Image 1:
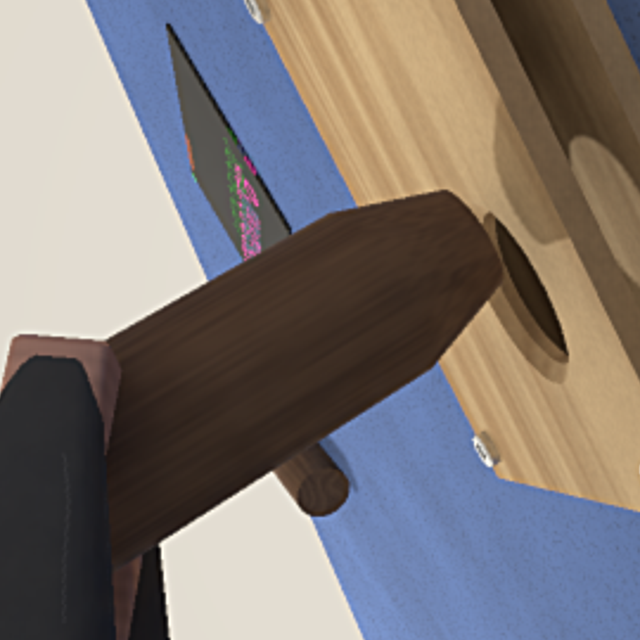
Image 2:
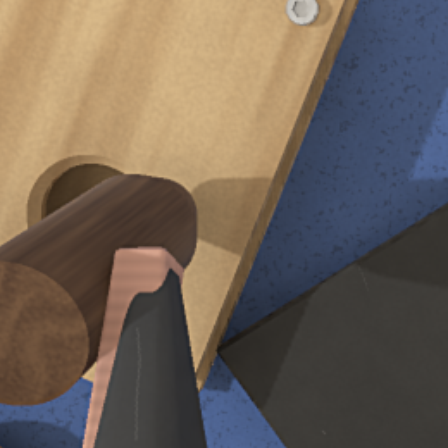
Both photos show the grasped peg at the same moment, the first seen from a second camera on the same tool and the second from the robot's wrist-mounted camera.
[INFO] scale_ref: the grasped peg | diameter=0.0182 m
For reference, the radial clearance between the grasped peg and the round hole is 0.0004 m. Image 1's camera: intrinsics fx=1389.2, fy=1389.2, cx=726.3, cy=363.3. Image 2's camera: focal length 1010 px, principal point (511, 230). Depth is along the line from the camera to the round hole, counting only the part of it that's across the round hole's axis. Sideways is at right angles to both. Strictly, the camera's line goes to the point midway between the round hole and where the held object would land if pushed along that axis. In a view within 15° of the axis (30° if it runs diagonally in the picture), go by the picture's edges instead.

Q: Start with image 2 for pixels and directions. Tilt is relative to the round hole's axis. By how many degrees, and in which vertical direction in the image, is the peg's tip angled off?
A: 5° up
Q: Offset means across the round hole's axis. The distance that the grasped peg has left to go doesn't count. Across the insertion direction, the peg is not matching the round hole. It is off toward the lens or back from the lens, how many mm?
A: Toward the lens, 13.7 mm.
